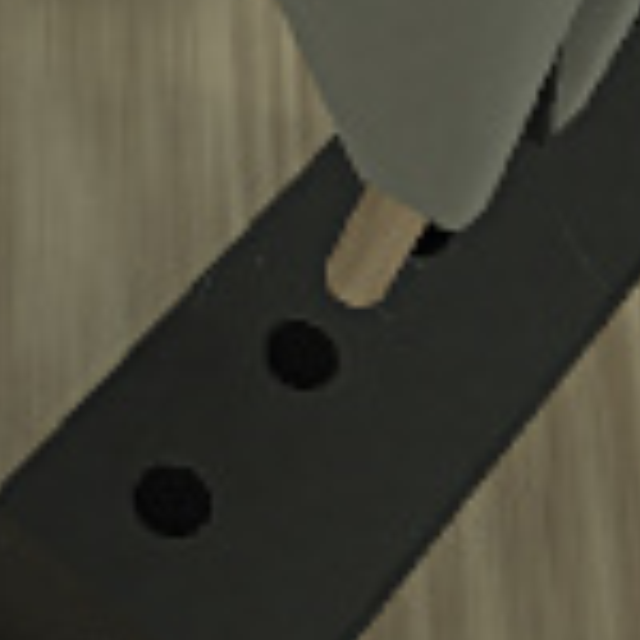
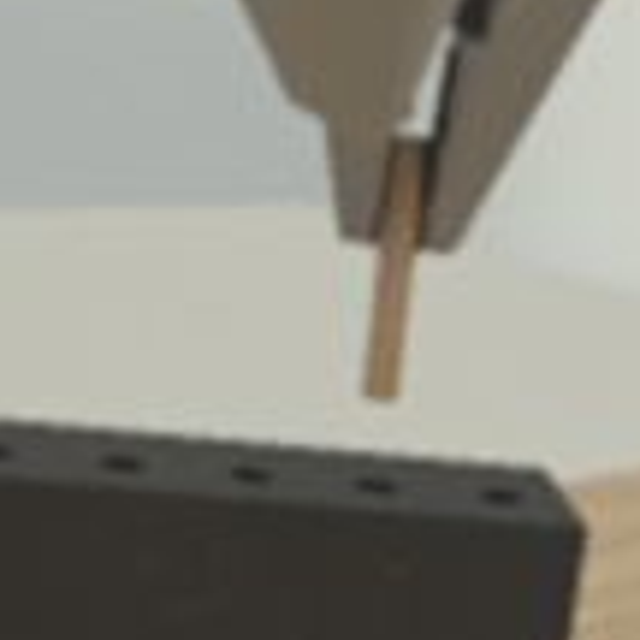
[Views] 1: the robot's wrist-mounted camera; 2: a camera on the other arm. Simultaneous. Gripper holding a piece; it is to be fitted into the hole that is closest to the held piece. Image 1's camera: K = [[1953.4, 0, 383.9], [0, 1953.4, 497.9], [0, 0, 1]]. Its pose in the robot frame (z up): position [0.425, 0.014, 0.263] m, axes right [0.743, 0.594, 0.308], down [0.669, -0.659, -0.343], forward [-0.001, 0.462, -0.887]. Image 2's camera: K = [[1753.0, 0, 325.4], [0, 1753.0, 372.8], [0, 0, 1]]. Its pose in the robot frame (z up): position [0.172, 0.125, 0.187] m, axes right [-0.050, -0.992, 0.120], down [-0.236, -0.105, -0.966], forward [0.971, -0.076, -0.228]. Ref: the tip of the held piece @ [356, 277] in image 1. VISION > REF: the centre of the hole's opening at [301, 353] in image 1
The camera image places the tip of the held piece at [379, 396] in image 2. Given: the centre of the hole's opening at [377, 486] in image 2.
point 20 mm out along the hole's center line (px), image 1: [371, 248]
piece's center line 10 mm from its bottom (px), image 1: [391, 214]
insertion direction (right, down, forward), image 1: [-0.31, 0.34, 0.89]
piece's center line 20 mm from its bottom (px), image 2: [395, 258]
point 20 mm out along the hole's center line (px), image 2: [395, 350]
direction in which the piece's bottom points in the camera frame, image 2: [-0.10, 0.96, 0.28]
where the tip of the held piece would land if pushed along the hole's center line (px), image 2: [368, 484]
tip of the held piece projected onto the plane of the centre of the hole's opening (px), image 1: [311, 344]

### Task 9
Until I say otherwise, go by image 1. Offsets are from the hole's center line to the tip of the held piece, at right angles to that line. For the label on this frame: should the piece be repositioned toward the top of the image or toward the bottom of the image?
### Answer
Bottom

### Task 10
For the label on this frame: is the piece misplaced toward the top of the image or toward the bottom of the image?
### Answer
Top
